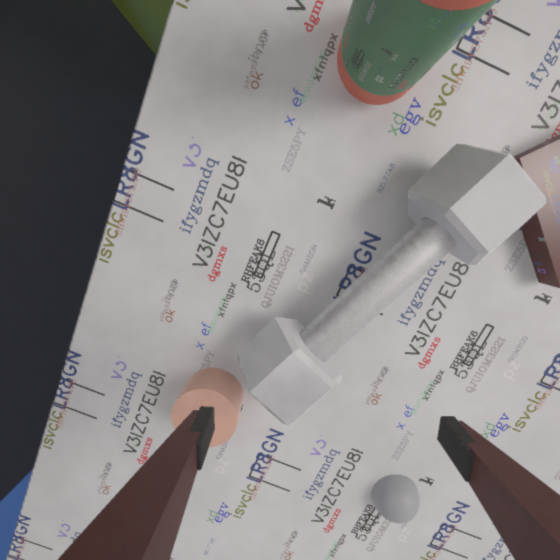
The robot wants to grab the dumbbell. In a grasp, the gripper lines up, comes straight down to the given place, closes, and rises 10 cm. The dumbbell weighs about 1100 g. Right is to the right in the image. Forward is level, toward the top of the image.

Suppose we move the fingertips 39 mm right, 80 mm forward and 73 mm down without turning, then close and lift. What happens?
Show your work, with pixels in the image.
Open fingertips: [304, 214] and [459, 219]
Their height above the table: 24 mm
Way in: a finger hits the dumbbell at [501, 230].
Answer: A finger hits the dumbbell on the way in.

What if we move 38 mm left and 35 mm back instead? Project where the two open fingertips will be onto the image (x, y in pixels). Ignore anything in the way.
[129, 489] and [337, 499]

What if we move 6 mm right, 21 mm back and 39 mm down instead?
[244, 406] and [410, 413]

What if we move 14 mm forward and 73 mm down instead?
[240, 322] and [383, 327]

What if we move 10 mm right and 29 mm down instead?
[248, 380] and [429, 387]
